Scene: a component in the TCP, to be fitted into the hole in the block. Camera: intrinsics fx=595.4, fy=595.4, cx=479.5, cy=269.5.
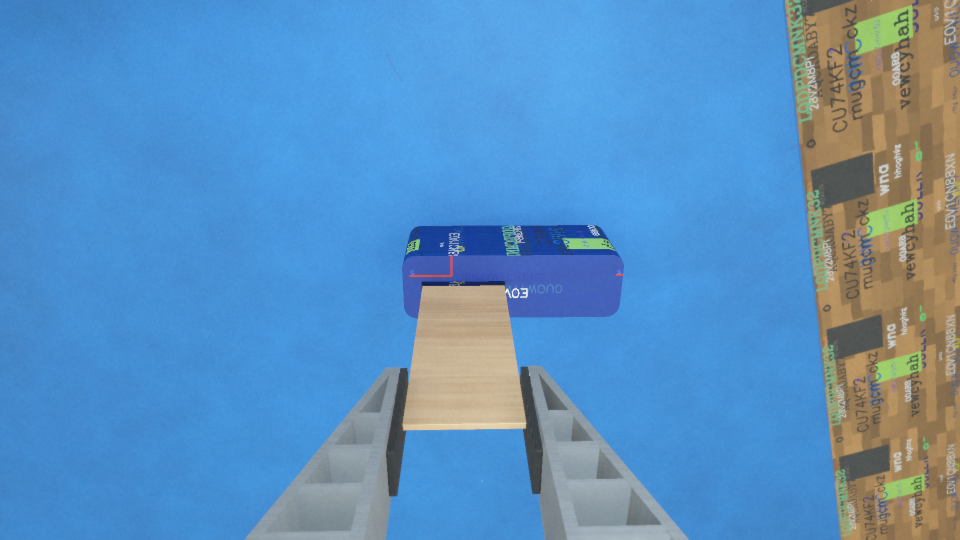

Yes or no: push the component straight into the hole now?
Yes. It's lined up and straight, so guide it straight in.

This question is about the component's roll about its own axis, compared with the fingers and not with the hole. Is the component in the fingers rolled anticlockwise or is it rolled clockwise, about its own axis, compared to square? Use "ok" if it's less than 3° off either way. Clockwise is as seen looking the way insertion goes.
ok

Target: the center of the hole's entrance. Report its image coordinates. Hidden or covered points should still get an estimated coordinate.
(463,284)

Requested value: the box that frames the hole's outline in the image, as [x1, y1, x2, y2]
[421, 281, 505, 288]

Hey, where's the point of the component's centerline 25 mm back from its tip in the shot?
(463,313)

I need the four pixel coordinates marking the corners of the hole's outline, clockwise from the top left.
(421,281), (505,281), (505,288), (421,288)

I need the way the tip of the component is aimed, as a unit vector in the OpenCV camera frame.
[-0.03, -0.39, 0.92]

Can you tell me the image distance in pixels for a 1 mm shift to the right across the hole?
2.2

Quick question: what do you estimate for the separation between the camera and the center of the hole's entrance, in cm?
26.7 cm

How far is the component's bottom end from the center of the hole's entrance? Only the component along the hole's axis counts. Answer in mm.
3.1 mm

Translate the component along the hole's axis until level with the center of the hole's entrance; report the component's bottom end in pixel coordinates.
(463,284)
